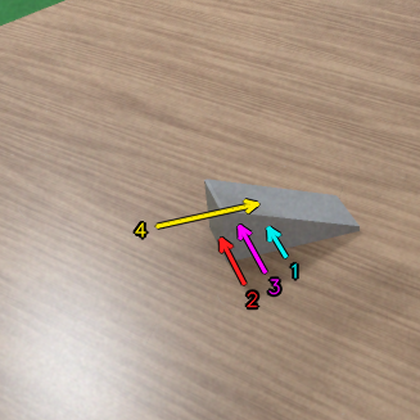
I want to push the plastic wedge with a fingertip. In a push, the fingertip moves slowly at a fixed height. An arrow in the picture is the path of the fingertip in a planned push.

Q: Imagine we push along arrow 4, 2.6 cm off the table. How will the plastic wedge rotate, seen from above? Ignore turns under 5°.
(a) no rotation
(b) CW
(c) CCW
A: c
